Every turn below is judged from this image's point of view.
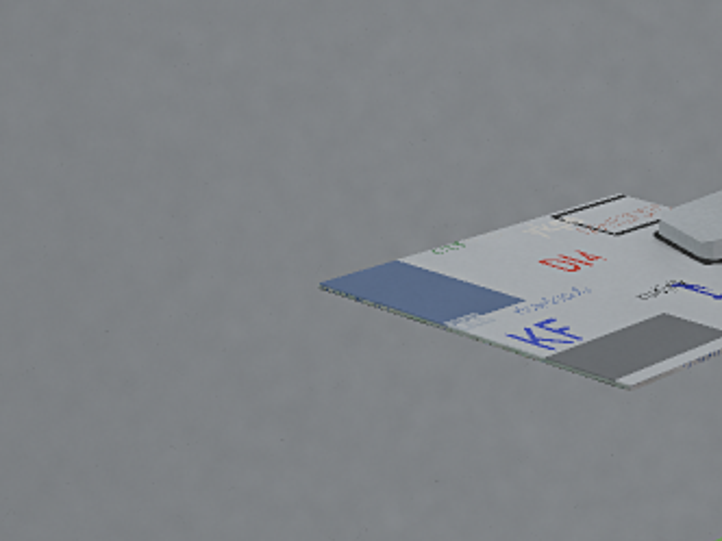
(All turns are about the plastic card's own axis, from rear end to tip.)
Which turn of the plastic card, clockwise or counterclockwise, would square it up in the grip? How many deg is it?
2 degrees clockwise

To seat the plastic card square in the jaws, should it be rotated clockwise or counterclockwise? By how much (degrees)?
2 degrees clockwise

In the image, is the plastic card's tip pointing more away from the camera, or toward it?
toward
